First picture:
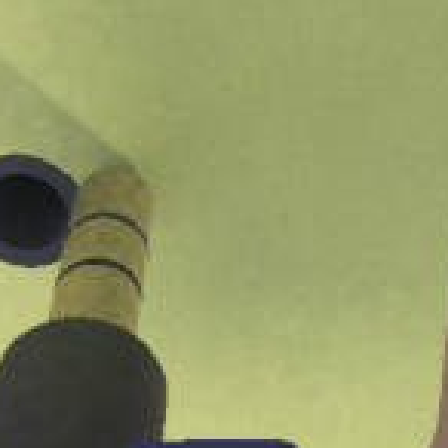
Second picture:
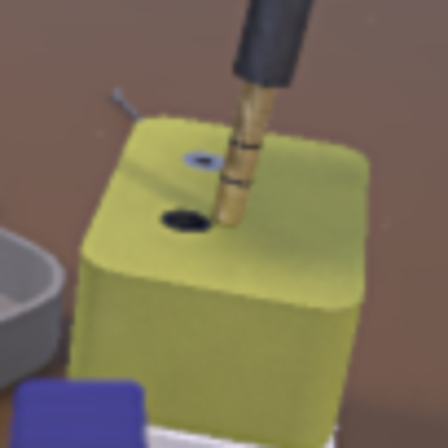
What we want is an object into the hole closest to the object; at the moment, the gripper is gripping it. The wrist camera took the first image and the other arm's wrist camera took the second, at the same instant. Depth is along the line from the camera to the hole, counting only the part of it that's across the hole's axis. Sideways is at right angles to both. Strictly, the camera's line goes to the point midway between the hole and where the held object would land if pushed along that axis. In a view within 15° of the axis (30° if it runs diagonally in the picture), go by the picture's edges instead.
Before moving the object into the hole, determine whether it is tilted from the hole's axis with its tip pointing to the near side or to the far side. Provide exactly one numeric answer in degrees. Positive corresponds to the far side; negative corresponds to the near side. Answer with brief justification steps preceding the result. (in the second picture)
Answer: If it were straight, the object would be seen about 65° from end-on
It's seen about 69° from end-on
Its tail end leans 69 - 65 = 4° to the far side, so its tip points to the near side
Answer: -4
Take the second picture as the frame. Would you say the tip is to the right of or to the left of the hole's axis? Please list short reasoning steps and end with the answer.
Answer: Tip at (225, 221), hole at (186, 221)
Gap along the axis ≈ 0.4 mm
Pushed straight in, it lands at (225, 223)
Its miss has a component of 38.8 px right
Scale that way ≈ 5.11 px/mm
Offset = 38.8 / 5.11 = 7.6 mm
Answer: right
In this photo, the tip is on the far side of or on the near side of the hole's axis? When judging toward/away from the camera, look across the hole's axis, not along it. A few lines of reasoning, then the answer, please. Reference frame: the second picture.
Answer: The second picture: tip at (225, 221), hole at (186, 221)
The first picture: tip at (116, 198), hole at (23, 211)
Let g be the gap along the axis, d the offset away from the second picture's camera, and s the offset to the right in the second picture
s ≈ 7.6 mm
In the second picture it looks 1.1 mm out along the axis: 0.9 g + 0.43 d - 0.01 s = 1.1
In the first picture it looks -3.7 mm out along the axis: 0.53 g - 0.78 d - 0.32 s = -3.7
Solving: g = 0.4 mm, d = 1.9 mm
Answer: far side
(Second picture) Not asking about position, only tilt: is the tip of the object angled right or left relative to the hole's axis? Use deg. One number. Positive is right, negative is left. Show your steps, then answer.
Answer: Tip at (225, 221)
30 mm back along its center line: (262, 77)
If it were straight, that would be at (248, 77)
The difference has a component of 13.1 px right
At about 5.36 px/mm, that's 13.1 / 5.36 = 2.4 mm
Its tail end leans asin(2.4 / 30) = 5° that way, so its tip points left
Answer: -5
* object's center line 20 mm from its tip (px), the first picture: (94, 319)
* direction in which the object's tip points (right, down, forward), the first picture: [-0.08, -0.48, 0.88]
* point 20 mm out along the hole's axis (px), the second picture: (200, 126)
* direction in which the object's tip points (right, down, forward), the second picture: [-0.19, 0.89, 0.41]
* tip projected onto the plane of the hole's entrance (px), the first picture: (116, 195)
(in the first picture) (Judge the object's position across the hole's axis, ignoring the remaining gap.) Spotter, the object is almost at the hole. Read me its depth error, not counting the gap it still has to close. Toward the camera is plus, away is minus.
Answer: +4.4 mm
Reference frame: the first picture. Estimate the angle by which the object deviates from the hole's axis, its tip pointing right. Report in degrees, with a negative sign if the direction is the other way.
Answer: -3
